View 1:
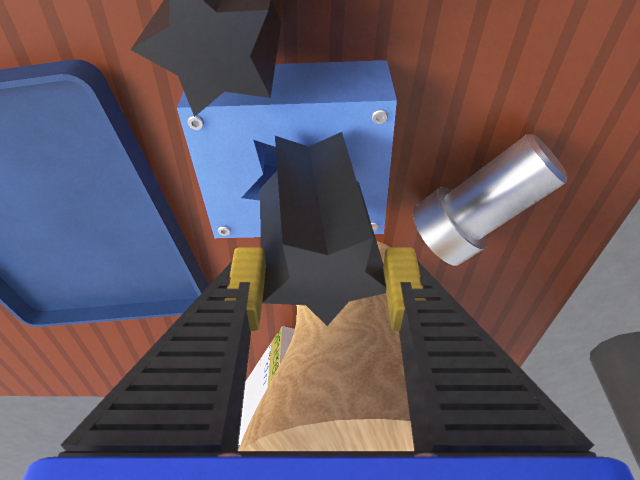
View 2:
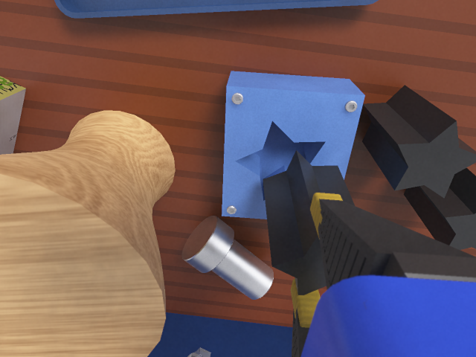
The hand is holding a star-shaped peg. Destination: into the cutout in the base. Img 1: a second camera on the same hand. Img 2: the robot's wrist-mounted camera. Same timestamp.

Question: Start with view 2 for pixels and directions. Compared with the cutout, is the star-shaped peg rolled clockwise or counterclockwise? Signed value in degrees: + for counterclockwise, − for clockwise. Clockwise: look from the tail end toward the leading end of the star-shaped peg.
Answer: -1.9

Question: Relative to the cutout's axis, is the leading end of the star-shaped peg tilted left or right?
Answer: Left

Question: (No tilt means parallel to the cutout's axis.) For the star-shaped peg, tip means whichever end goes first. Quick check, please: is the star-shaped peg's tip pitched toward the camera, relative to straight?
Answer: Yes

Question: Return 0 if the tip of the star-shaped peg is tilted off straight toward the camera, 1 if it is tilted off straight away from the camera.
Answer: 0

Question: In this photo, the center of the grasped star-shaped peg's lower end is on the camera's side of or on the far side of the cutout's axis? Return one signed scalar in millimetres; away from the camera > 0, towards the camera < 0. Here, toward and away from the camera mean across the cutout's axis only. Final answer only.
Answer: 8.2

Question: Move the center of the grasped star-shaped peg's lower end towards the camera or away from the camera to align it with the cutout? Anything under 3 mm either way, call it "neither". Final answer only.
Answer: Towards
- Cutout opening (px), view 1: [296, 181]
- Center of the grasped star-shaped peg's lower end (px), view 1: [309, 172]
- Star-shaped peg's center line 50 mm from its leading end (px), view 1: [325, 269]
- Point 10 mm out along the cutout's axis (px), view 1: [296, 198]
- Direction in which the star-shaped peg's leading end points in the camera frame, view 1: [-0.11, -0.67, 0.73]
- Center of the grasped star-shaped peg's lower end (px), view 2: [301, 182]
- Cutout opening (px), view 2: [282, 164]
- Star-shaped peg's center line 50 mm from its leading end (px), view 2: [320, 258]
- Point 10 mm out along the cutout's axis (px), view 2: [283, 173]
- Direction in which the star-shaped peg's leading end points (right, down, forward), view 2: [0.00, -0.60, 0.80]
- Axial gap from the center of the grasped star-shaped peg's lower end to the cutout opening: 7.3 mm
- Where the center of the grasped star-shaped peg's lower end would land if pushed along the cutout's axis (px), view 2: [299, 175]
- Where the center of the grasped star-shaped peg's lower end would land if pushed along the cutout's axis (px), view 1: [309, 160]
